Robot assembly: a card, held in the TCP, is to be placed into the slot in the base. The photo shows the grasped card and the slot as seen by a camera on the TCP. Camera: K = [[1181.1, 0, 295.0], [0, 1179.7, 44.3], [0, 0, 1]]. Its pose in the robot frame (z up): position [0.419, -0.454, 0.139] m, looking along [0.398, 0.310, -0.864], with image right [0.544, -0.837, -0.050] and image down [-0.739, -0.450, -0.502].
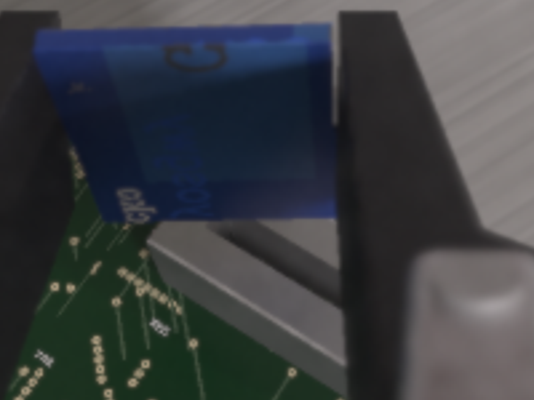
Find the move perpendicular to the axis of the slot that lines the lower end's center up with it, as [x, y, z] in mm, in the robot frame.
[1.7, -9.5, 0.0]
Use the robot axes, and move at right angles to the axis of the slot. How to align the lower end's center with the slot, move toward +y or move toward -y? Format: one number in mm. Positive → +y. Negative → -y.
-9.5
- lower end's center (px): (221, 212)
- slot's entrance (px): (311, 273)
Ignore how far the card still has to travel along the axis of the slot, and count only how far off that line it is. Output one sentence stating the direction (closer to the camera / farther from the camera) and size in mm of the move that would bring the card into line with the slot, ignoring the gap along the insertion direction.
Move it 5.5 mm closer to the camera.
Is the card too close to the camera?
No.
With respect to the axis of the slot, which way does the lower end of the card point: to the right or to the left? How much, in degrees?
1 degree left
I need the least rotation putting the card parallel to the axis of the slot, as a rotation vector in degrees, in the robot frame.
[2, -3, 0]
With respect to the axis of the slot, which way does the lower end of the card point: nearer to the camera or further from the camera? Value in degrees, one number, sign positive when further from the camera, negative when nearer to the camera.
-4
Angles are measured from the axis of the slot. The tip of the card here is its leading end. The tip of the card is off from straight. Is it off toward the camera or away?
toward
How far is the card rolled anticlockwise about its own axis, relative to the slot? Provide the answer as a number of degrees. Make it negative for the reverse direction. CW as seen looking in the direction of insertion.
33
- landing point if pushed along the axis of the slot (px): (229, 240)
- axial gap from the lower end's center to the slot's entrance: 8.2 mm
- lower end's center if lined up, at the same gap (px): (308, 245)
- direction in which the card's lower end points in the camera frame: [0.05, 0.56, 0.83]
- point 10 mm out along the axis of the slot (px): (308, 239)
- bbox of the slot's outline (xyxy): [204, 200, 424, 350]
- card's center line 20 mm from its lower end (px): (199, 112)
